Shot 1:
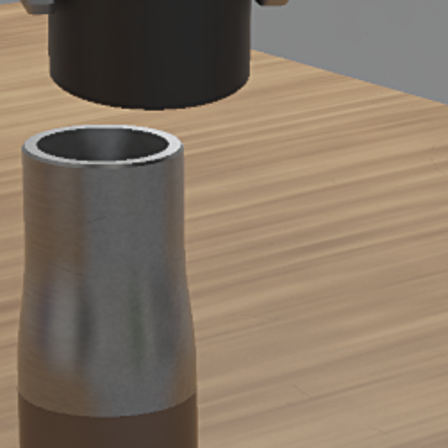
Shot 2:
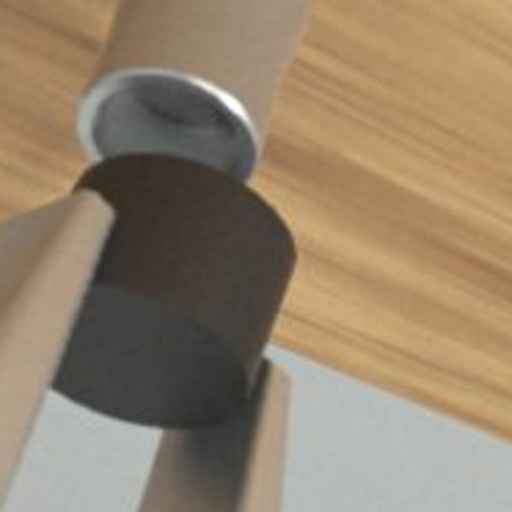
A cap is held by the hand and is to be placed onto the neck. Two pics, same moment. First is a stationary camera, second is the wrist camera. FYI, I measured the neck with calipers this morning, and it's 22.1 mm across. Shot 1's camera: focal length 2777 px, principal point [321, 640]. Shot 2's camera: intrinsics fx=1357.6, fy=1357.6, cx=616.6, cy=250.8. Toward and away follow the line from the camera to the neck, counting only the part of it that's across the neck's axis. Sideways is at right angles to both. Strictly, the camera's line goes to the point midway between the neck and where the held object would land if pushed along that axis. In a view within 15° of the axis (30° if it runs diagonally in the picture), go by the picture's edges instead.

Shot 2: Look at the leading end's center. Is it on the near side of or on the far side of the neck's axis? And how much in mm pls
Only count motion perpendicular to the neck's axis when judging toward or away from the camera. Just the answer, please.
far side, 4.1 mm

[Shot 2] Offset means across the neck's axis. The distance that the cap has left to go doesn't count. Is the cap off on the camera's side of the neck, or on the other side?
the other side

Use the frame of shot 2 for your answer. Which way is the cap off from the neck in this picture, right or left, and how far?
Right, 5.2 mm

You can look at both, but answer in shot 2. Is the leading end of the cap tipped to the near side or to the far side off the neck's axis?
near side

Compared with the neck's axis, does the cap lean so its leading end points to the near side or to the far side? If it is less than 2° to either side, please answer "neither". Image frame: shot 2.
near side

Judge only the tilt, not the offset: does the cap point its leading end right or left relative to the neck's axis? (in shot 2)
right

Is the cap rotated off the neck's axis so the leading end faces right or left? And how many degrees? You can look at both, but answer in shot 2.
right, 5.4°
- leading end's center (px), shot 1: [149, 73]
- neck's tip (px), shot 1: [102, 144]
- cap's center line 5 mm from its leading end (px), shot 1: [149, 37]
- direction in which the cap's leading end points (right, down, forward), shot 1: [-0.04, 0.84, 0.54]
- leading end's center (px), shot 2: [186, 230]
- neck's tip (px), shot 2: [167, 142]
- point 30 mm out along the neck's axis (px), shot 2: [104, 329]
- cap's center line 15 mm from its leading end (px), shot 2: [142, 328]
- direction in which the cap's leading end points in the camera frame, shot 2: [0.12, -0.75, 0.65]
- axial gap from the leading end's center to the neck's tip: 9.4 mm
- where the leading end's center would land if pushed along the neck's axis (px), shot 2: [202, 177]
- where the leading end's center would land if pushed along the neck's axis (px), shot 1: [150, 141]
